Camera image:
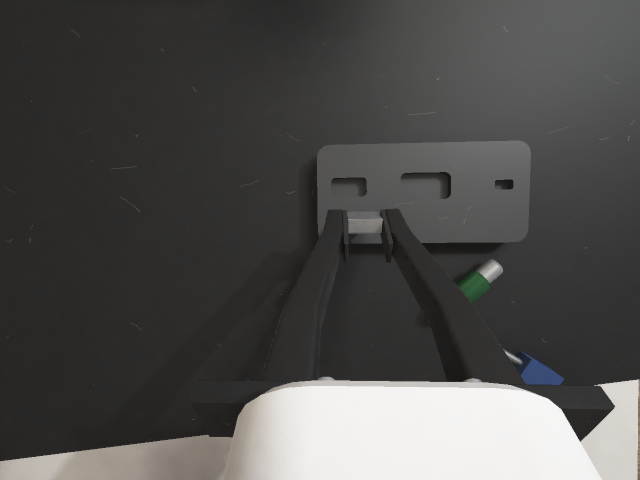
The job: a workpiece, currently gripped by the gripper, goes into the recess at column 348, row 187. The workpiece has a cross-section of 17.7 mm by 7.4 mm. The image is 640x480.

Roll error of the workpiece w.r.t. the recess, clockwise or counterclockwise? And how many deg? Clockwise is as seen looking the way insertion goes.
0°
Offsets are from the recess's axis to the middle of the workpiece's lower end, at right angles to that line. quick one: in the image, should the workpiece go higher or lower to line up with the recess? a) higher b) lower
a
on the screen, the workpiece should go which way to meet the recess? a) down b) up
b
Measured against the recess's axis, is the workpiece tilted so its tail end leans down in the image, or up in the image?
down
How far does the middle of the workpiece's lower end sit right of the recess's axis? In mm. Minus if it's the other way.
7
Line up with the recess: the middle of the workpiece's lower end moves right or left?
left
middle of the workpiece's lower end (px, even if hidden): (361, 217)
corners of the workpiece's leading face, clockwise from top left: (347, 212), (375, 212), (375, 223), (347, 223)
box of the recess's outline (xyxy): [331, 177, 366, 196]
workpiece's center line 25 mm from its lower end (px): (365, 225)
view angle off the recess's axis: 5°
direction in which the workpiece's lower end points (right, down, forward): [0.05, -0.22, 0.97]
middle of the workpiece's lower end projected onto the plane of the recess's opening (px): (360, 217)
